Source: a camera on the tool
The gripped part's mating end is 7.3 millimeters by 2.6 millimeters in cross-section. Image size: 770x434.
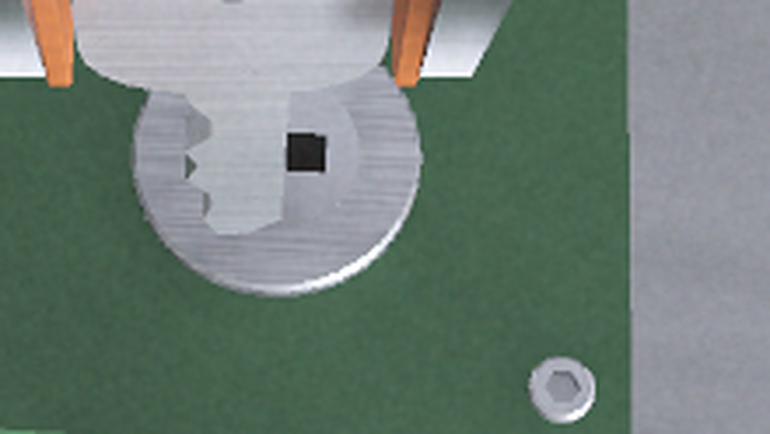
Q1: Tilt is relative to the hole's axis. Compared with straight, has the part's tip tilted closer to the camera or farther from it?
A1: Closer to the camera.
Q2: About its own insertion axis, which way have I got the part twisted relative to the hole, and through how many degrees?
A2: Counterclockwise, through 4 degrees.
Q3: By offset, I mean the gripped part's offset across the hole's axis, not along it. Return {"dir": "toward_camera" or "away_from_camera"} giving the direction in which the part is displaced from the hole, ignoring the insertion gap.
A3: {"dir": "toward_camera"}
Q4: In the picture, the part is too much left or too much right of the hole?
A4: Too much left
